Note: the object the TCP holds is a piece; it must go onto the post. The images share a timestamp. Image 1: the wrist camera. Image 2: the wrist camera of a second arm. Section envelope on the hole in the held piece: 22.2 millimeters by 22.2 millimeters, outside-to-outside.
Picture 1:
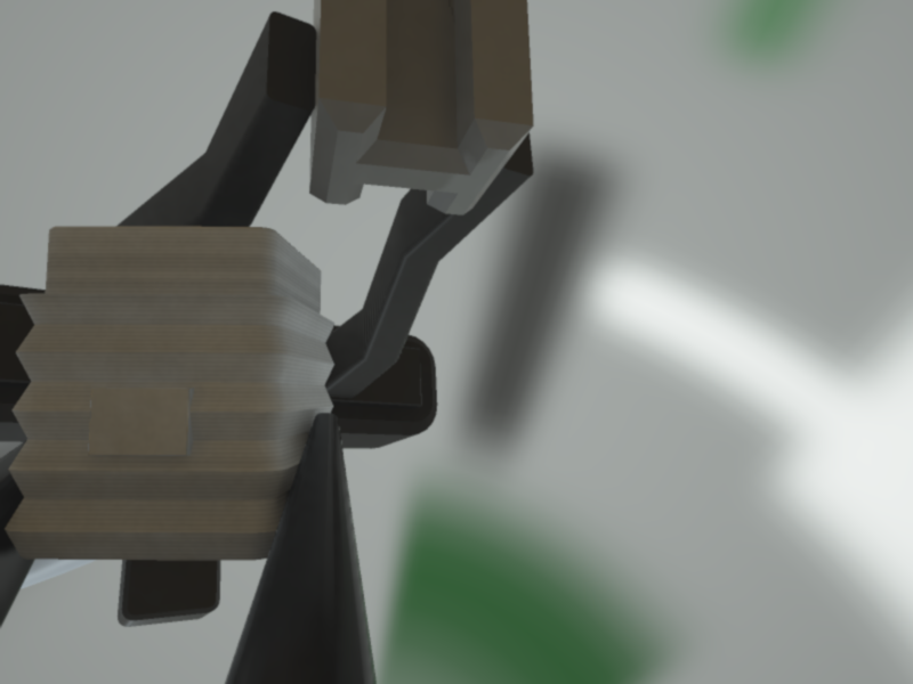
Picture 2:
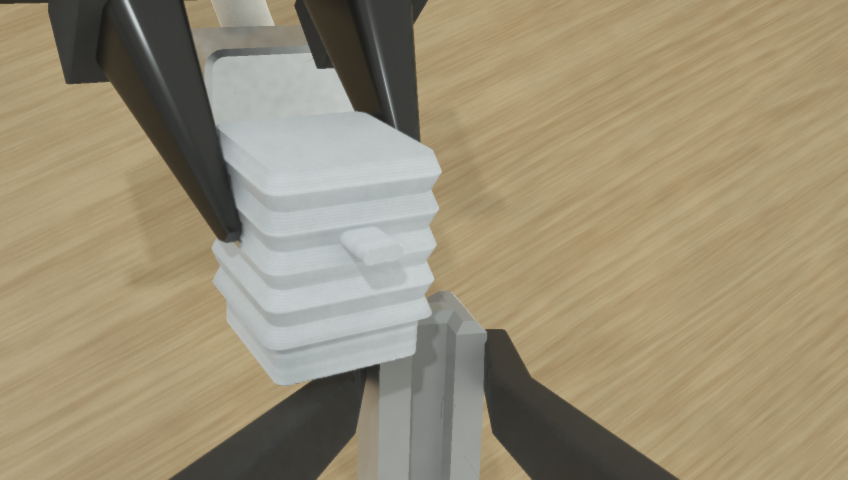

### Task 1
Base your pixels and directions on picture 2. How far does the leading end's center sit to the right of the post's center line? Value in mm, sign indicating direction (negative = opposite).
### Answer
-19.4
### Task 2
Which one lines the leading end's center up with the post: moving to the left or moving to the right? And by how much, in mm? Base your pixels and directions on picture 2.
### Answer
right, 19.4 mm
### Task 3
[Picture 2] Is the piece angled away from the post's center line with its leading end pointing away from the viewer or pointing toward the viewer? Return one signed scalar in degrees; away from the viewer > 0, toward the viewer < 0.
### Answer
6
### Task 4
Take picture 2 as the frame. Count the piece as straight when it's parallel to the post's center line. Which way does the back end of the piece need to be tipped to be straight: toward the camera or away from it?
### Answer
The back end needs to be tipped away from the camera.
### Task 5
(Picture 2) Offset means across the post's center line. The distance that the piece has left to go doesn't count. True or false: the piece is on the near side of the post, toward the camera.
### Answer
True
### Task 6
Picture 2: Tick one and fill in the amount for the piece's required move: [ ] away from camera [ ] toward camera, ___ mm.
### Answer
Away from camera, 24.6 mm
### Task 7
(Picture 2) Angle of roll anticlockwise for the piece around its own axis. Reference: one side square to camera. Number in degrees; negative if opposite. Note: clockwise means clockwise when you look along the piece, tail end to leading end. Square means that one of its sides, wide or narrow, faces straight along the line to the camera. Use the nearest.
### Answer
25
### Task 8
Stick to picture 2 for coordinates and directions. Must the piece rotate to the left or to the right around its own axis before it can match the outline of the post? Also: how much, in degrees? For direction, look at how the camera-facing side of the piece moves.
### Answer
left, 16°
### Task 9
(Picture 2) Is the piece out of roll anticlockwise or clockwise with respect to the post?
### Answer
anticlockwise
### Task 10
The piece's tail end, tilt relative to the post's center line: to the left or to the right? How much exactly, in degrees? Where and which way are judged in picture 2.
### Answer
right, 1°
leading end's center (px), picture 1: (204, 252)
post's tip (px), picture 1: (410, 179)
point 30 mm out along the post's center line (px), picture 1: (412, 442)
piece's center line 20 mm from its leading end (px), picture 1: (199, 401)
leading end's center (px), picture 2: (319, 336)
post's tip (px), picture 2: (420, 307)
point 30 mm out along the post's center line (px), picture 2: (424, 165)
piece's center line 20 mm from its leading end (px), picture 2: (321, 233)
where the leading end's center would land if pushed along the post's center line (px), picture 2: (319, 355)
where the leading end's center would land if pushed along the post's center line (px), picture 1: (206, 225)
